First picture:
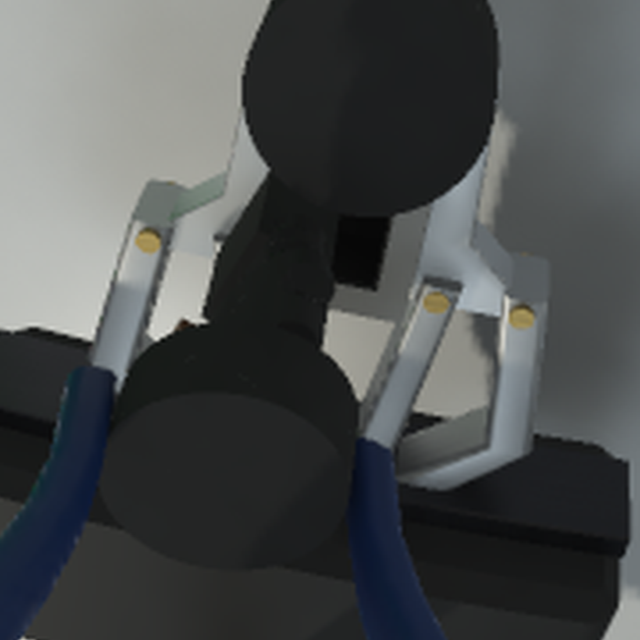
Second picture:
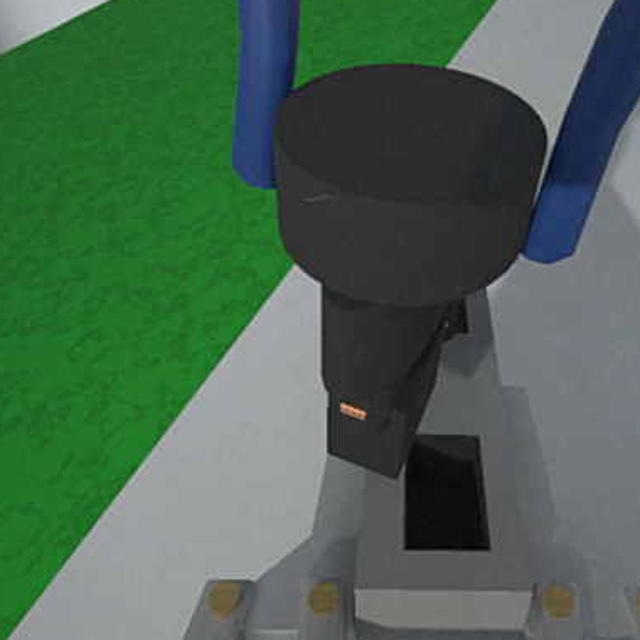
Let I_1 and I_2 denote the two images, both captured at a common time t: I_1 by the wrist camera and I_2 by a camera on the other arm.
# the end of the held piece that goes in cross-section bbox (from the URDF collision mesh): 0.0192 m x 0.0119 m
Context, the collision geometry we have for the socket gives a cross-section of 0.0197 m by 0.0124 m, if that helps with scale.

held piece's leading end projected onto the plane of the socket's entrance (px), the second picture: (383,456)
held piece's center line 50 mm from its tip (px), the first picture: (230,447)
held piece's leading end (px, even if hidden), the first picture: (279,221)
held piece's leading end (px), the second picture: (384,420)
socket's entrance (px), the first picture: (347,232)
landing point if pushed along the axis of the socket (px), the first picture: (289,190)
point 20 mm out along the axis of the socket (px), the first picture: (330,302)
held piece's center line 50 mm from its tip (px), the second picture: (408,171)

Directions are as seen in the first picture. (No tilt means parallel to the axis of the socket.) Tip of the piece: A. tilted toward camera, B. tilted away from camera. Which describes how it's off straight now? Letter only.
A

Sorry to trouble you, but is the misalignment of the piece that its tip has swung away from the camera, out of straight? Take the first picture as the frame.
No

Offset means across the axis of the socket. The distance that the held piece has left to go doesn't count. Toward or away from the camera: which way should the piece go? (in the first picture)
Away from the camera

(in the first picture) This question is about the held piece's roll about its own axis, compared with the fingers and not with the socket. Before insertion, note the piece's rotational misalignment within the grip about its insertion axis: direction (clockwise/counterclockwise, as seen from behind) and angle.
Clockwise, 8°

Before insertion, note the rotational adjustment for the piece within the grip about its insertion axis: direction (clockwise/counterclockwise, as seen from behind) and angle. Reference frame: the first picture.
Counterclockwise, 8°

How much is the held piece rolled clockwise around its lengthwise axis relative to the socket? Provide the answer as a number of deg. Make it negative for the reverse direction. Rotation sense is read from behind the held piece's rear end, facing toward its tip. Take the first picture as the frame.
+19

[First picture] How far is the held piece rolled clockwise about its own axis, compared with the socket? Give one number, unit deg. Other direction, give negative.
+19
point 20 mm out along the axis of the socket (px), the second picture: (452,407)
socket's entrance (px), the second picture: (444,487)

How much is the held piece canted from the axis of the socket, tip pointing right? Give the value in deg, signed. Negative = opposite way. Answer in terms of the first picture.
-3

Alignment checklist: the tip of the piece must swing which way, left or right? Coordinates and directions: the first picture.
right
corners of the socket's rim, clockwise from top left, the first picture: (320,174), (395,189), (374,288), (301,273)

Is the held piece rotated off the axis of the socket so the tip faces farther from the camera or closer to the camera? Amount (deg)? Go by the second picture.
farther, 4°

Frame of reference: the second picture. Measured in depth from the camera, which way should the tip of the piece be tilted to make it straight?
Toward the camera
